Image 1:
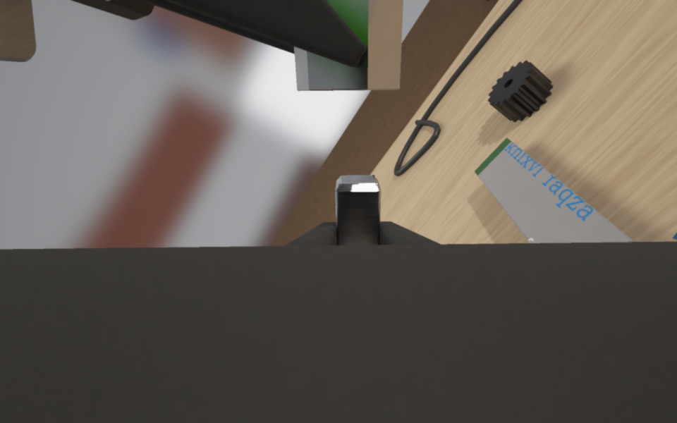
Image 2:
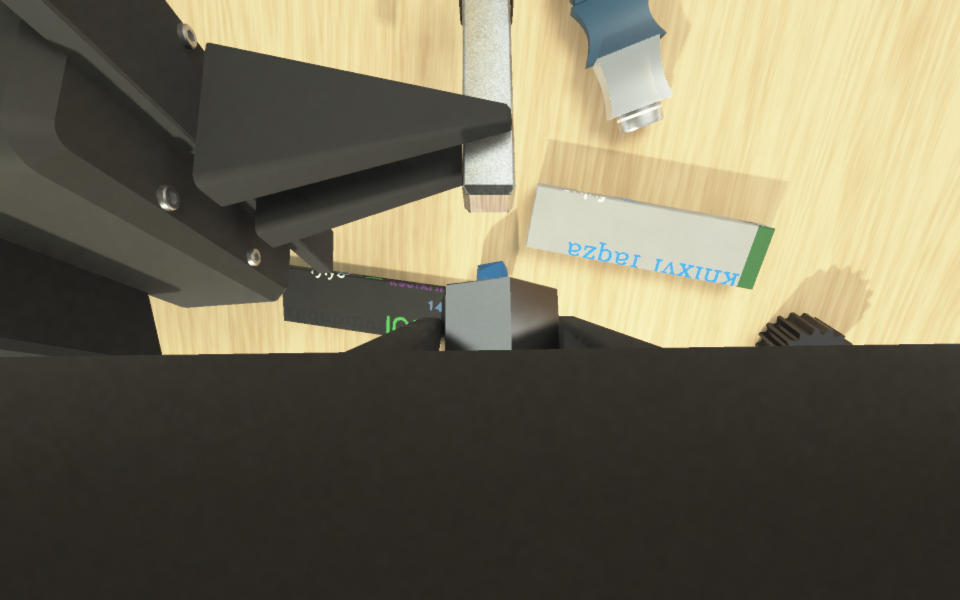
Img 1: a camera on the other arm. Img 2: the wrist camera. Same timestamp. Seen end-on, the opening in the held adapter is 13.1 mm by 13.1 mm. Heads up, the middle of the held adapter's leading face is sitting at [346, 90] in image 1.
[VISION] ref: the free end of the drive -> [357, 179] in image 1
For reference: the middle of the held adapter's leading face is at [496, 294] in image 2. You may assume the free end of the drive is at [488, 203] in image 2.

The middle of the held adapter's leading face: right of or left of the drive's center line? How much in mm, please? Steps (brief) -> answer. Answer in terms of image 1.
Leading end at [346, 90], drive at [357, 179]
Gap along the axis ≈ 24.0 mm
Pushed straight on, it lands at [348, 177]
Its miss has a component of 9.5 px left
Scale that way ≈ 3.42 px/mm
Offset = 9.5 / 3.42 = 2.8 mm
Final answer: 2.8 mm left
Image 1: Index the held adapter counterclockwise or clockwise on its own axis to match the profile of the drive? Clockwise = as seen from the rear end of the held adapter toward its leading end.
Counterclockwise
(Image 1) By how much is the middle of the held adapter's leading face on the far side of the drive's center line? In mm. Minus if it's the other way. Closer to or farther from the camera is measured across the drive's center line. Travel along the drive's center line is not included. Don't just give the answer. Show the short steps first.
Image 1: leading end at [346, 90], drive at [357, 179]
Image 2: leading end at [496, 294], drive at [488, 203]
Let g be the gap along the axis, d the offset away from image 1's camera, and s the offset to the right in image 1
s ≈ -2.8 mm
In image 1 it looks 23.6 mm out along the axis: 0.97 g + 0.26 d = 23.6
In image 2 it looks 1.5 mm across the axis (right is positive): 1.0 d - 0.01 s = 1.5
Solving: g = 23.9 mm, d = 1.5 mm
Final answer: 1.5
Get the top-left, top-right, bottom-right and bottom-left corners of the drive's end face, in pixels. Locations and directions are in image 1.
[340, 174], [374, 174], [377, 183], [338, 184]
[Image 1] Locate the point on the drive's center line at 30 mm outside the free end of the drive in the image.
[357, 65]
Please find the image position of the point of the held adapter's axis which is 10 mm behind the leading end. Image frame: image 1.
[346, 48]
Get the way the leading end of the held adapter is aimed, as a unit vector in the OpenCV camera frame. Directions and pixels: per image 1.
[0.01, 0.93, 0.36]
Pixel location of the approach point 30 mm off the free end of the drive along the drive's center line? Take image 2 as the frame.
[490, 323]
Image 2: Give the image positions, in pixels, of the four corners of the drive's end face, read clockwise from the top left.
[466, 193], [511, 193], [509, 213], [468, 213]
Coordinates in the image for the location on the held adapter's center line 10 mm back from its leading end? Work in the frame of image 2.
[497, 338]
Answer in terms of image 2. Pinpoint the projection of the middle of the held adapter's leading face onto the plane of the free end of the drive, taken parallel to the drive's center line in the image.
[495, 198]
